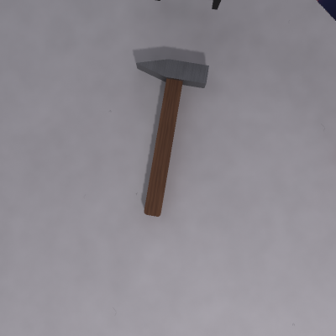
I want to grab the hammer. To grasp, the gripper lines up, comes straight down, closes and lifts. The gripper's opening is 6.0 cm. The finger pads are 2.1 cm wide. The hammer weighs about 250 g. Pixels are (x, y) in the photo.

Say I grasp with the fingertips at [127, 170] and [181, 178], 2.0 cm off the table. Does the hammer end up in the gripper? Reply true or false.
false
